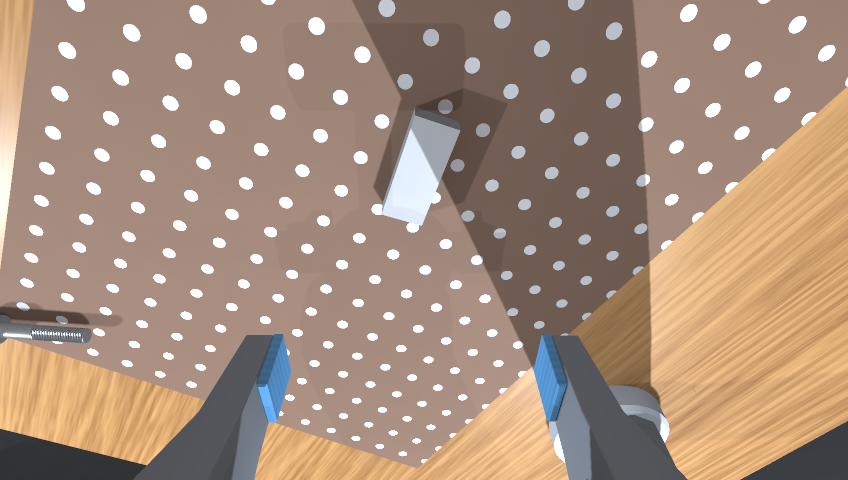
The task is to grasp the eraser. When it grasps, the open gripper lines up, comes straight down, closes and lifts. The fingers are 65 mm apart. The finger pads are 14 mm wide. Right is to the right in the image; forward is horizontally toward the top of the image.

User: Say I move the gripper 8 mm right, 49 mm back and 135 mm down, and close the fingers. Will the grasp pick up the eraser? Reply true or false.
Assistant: false
